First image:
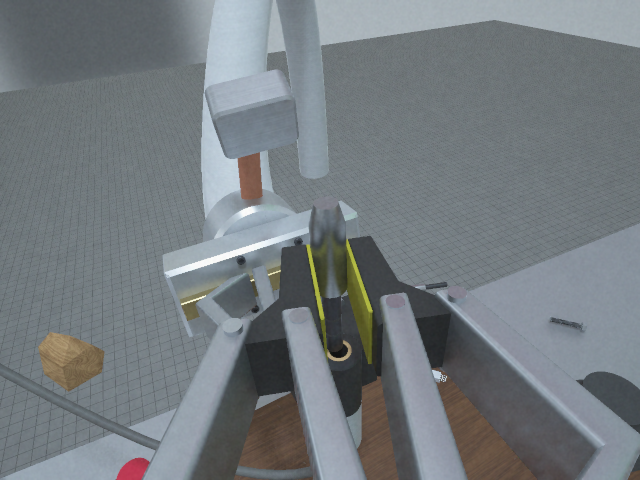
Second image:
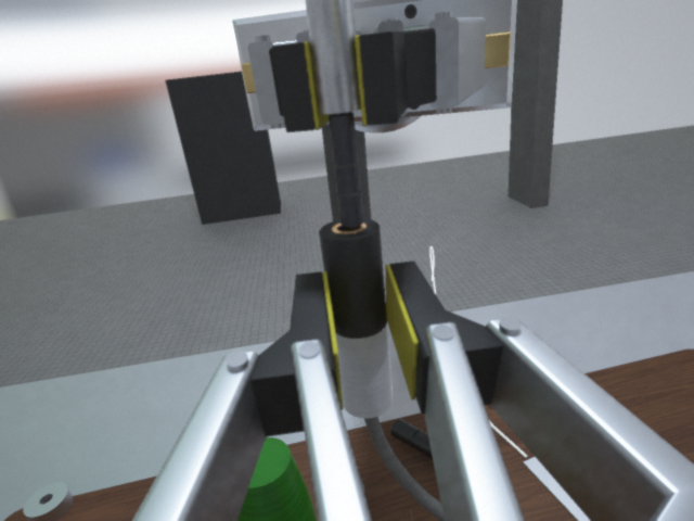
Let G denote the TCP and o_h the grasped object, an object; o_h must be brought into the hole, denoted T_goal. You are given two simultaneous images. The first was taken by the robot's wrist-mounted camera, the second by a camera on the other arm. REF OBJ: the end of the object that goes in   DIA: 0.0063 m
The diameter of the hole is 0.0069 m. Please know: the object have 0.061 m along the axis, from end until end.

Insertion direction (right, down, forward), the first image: [0.06, 0.80, 0.60]
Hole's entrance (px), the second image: (349, 227)
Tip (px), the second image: (352, 226)
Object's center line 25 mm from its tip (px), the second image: (342, 131)
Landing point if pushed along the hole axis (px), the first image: (334, 347)
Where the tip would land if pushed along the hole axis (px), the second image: (353, 228)
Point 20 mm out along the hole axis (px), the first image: (336, 312)
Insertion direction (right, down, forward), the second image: [0.10, 0.91, 0.41]
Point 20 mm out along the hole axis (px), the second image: (341, 154)
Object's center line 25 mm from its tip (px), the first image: (331, 297)
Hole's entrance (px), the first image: (338, 350)
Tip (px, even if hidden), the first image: (334, 346)
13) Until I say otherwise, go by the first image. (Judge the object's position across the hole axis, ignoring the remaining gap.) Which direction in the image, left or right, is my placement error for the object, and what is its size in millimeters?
Left, 1.5 mm
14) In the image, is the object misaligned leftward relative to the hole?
Yes
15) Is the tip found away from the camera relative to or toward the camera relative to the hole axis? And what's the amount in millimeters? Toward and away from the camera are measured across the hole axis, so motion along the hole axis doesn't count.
1.2 mm away
